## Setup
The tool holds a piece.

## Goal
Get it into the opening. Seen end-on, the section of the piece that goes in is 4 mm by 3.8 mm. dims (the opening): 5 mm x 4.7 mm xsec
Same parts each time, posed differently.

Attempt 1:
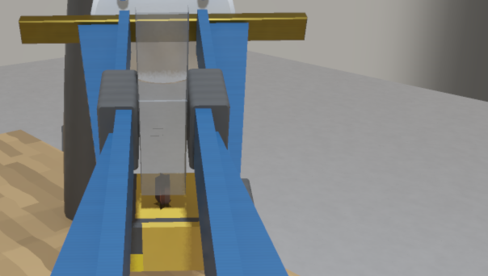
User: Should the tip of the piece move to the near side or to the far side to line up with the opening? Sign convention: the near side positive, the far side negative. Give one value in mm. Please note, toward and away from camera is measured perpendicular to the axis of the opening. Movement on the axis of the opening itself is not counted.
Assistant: 0.0
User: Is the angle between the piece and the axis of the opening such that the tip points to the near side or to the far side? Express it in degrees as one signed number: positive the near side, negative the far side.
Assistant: 0
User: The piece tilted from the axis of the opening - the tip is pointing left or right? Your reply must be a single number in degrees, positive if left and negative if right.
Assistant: 0
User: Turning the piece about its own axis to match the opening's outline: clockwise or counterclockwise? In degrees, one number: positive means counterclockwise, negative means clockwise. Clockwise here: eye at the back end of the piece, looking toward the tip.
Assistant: 0
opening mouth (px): (163, 203)
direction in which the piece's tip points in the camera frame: [0.01, 0.87, 0.50]
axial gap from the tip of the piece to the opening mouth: 0.6 mm

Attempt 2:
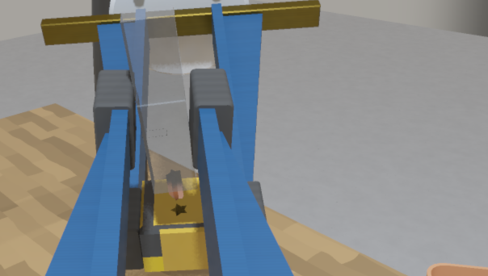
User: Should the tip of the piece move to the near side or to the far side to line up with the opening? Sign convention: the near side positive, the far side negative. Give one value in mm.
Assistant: -5.9
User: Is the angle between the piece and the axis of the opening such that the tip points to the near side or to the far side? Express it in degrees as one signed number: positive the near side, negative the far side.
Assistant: 0
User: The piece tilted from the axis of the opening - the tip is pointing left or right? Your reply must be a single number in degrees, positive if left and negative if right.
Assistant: -3
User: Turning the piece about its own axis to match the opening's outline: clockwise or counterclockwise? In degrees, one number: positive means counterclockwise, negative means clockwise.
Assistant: -1
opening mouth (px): (179, 209)
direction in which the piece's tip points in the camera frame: [0.14, 0.82, 0.55]
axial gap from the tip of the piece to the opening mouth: 10.5 mm

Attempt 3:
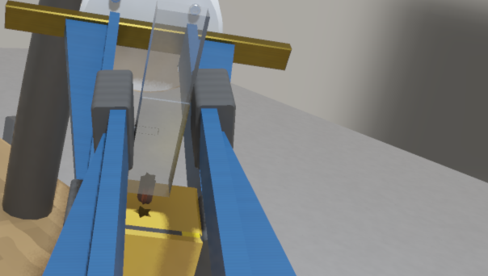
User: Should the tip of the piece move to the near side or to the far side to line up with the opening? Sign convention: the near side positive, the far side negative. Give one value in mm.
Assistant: 2.1
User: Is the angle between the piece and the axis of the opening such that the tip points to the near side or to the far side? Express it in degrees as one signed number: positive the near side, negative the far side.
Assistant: 0
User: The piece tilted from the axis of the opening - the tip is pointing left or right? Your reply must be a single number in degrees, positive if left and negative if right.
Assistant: 0
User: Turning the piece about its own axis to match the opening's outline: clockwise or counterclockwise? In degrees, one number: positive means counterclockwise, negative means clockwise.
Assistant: -1
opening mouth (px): (143, 212)
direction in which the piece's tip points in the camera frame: [-0.17, 0.86, 0.47]
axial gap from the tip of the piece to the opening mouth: 1.7 mm

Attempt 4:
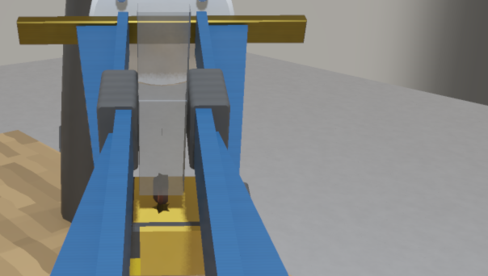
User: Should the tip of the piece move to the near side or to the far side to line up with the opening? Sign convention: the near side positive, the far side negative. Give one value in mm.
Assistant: 1.5
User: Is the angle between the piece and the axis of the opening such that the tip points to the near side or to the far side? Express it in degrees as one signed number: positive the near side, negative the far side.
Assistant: 0
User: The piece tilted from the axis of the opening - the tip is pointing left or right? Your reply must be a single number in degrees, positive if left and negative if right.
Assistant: 1
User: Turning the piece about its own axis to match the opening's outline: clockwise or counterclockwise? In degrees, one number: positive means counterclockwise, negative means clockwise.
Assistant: 0
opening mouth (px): (161, 207)
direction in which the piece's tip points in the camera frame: [-0.01, 0.87, 0.49]
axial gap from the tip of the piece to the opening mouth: 0.5 mm

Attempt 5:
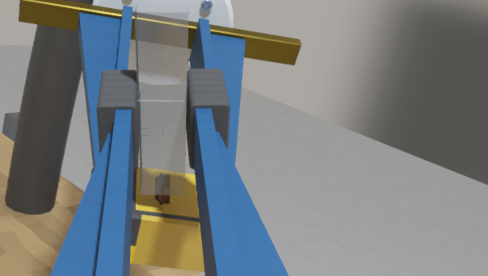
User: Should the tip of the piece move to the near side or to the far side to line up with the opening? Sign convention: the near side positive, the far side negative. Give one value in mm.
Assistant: -1.7
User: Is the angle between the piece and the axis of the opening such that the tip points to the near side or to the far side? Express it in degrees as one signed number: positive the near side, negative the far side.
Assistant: -2
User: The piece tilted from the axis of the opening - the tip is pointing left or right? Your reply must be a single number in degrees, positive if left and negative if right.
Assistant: -11
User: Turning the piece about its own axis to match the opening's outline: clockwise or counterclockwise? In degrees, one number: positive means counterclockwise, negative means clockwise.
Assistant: 3
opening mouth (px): (162, 199)
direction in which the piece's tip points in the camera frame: [0.01, 0.87, 0.50]
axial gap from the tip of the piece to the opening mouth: 0.6 mm

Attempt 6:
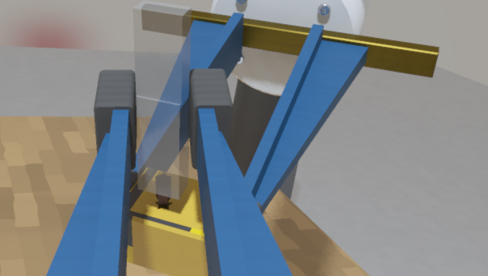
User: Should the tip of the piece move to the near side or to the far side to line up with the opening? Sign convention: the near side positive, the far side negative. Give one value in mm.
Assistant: 0.0
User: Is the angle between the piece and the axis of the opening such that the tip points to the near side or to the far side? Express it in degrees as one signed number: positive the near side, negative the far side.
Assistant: 0
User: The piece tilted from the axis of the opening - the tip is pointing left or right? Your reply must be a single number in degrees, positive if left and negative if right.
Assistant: 0
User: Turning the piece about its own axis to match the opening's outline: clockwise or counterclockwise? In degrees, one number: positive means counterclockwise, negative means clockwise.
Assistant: 0
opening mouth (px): (163, 204)
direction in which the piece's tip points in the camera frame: [0.01, 0.87, 0.50]
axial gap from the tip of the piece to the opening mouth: 0.8 mm
